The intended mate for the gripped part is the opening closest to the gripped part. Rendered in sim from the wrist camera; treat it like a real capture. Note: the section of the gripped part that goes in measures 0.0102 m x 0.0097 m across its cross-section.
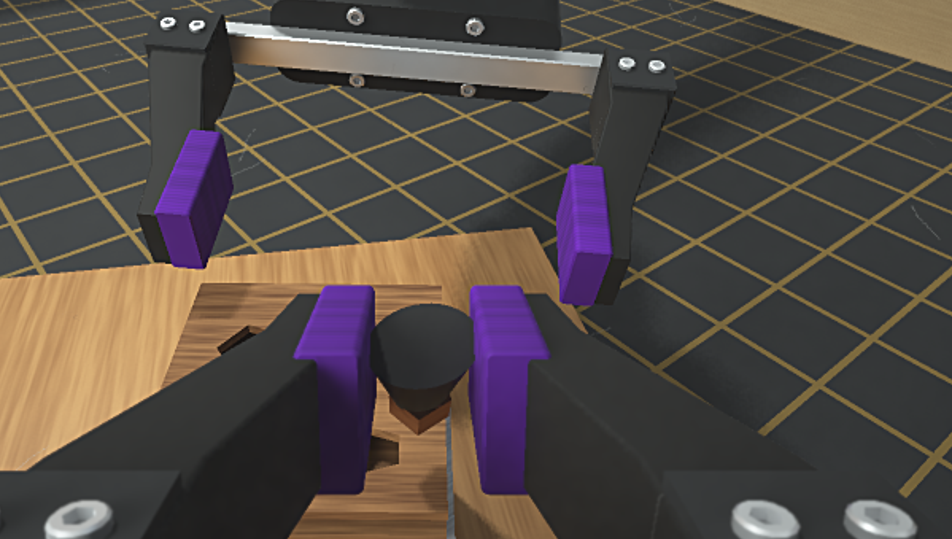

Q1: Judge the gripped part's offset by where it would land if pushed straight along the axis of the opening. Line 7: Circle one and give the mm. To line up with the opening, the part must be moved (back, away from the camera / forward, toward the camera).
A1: Back, away from the camera, 1 mm
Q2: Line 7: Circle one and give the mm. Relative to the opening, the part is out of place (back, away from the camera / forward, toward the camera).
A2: Forward, toward the camera, 1 mm
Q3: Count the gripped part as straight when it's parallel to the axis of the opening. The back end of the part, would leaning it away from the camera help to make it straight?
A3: Yes
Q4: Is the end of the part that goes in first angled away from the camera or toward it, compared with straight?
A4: away
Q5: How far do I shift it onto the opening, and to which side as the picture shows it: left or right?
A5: 8 mm to the left
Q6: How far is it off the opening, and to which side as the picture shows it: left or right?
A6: 8 mm to the right
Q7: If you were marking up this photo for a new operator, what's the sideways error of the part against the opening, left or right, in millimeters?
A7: Right, 8 mm
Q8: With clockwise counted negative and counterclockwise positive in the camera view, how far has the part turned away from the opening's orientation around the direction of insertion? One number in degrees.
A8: +15.3°
